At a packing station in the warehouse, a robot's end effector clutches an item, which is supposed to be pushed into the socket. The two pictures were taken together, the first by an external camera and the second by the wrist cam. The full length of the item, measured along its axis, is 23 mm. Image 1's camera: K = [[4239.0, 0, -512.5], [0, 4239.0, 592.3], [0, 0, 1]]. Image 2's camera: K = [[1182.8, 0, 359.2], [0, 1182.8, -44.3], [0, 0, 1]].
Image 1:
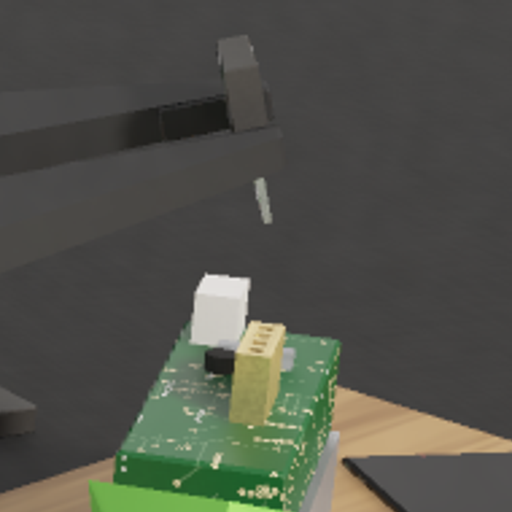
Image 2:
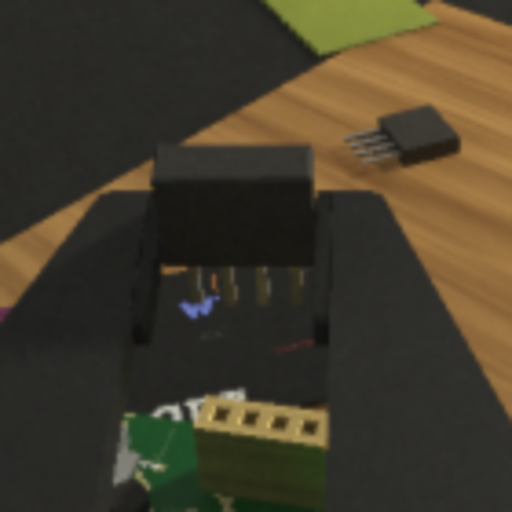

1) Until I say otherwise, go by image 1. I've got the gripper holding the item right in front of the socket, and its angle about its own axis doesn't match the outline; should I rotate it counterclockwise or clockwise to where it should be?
Rotate it 13° clockwise.
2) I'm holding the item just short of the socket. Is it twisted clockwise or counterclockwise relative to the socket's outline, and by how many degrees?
Counterclockwise, 13 degrees.
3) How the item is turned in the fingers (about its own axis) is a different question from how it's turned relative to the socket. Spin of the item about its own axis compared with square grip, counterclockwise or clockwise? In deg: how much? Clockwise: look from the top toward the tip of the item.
1° counterclockwise
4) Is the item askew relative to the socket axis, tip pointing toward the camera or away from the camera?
Away
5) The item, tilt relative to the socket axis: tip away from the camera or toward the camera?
Away
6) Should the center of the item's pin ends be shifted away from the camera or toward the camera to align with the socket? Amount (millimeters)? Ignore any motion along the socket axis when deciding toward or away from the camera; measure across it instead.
0.2 mm toward
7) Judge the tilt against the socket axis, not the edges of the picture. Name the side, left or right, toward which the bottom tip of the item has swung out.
right
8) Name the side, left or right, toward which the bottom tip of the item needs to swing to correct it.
left
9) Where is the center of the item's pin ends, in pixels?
(264,209)
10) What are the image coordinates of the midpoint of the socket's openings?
(261,339)
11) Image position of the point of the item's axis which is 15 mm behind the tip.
(245,106)
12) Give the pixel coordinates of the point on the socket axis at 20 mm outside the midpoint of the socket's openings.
(276,199)
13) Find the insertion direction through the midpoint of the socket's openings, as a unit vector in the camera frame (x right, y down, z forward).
[-0.04, 0.93, 0.37]
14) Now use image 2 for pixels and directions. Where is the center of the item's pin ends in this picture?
(247,301)
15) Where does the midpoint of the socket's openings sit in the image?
(263,420)
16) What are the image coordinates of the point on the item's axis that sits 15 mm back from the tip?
(238,212)
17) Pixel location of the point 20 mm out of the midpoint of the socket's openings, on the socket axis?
(250,279)
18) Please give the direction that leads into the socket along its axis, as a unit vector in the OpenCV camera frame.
[0.04, 0.91, 0.41]
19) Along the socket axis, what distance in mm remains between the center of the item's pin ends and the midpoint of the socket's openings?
18.3 mm
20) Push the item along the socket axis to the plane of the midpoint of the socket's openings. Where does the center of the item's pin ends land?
(260,430)
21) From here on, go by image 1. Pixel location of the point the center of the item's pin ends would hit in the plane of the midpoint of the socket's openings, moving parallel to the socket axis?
(249,337)
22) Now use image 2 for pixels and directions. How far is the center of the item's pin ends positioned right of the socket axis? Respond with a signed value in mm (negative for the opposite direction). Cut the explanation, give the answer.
-0.5
